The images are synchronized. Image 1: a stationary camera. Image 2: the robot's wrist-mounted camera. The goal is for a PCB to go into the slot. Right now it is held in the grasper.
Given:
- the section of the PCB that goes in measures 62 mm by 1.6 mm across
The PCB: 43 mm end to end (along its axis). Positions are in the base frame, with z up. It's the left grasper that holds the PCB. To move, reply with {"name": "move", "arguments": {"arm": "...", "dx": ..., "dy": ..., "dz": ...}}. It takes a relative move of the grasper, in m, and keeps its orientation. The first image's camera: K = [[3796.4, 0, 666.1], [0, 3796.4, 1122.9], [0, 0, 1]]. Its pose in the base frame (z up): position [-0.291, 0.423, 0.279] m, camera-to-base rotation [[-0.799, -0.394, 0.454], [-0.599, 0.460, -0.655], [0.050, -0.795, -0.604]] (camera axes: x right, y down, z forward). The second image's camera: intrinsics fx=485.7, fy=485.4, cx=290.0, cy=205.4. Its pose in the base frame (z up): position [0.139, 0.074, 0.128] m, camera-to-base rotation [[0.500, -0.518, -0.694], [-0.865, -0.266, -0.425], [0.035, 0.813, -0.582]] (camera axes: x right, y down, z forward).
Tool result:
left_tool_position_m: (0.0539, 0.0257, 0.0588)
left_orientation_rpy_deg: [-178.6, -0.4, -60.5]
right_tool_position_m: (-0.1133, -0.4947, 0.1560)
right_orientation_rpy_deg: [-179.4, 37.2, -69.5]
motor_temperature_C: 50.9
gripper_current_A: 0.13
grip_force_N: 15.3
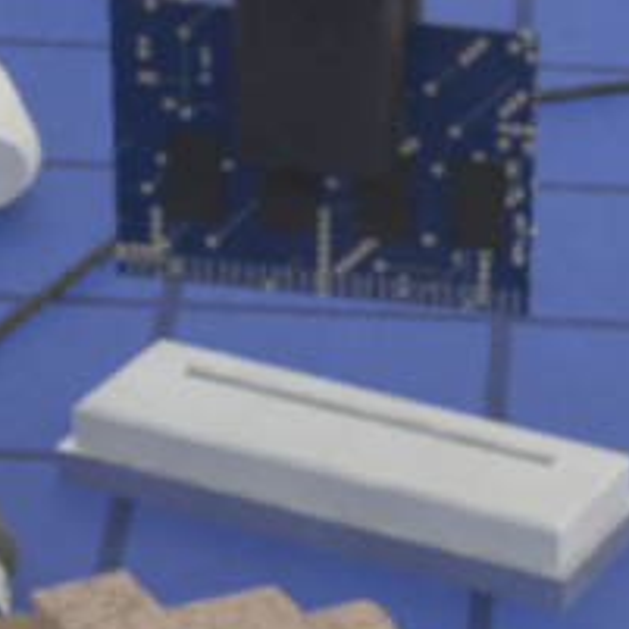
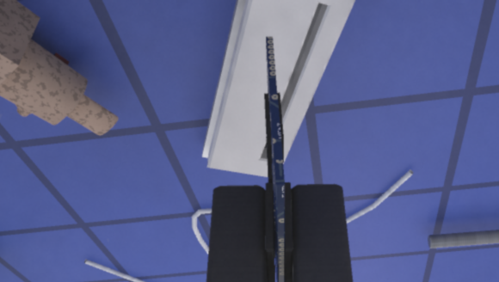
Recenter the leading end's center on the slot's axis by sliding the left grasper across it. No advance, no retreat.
{"name": "move", "arguments": {"arm": "left", "dx": -0.0020, "dy": -0.0073, "dz": 0.0000}}

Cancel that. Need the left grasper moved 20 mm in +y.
{"name": "move", "arguments": {"arm": "left", "dx": 0.0000, "dy": 0.0200, "dz": 0.0000}}
